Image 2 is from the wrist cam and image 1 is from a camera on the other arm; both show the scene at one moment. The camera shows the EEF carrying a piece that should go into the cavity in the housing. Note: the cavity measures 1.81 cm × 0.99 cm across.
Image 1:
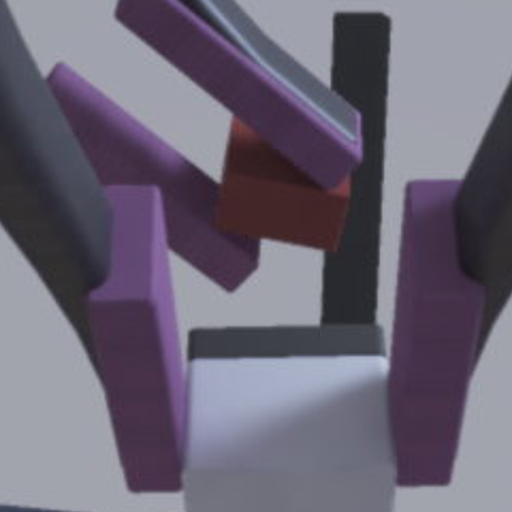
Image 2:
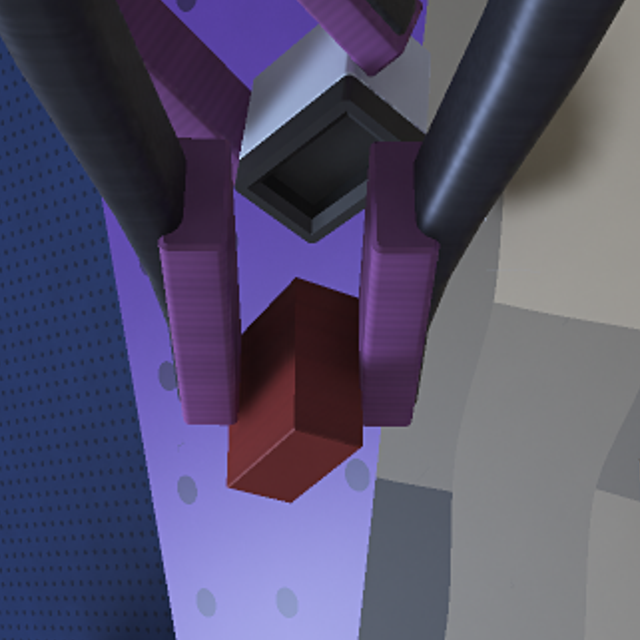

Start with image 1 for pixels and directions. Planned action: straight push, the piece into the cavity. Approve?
Not yet. Tilt the piece's rear end 2 deg left and 9 deg closer to the camera, pivoting on its leading end. Twist it 13 deg clockwise, as seen from its rear end. Shift the piece 2.8 mm farther from the camera. Then slide it straight in.

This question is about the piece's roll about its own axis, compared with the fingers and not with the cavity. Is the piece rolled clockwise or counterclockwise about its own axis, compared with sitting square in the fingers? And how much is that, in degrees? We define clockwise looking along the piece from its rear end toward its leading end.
Clockwise, 29 deg
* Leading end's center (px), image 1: (281, 213)
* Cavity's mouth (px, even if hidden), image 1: (286, 373)
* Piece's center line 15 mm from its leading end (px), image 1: (284, 163)
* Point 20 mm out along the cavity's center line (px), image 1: (284, 271)
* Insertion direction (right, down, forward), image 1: [0.02, 0.75, -0.66]
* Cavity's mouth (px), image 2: (328, 175)
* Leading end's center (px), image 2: (294, 320)
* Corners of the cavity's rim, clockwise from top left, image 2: (259, 188), (346, 121), (398, 162), (310, 225)
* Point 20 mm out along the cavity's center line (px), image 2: (315, 280)
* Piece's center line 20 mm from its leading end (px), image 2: (292, 460)
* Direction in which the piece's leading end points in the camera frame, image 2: [-0.01, -0.87, 0.49]
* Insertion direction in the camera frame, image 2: [0.07, -0.79, 0.61]
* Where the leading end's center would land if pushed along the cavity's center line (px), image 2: (314, 164)
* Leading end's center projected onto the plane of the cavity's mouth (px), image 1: (284, 357)

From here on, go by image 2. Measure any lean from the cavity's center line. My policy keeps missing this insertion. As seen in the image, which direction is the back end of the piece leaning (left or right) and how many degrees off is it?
Right, 6 degrees

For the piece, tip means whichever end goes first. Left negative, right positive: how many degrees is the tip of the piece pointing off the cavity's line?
-6°
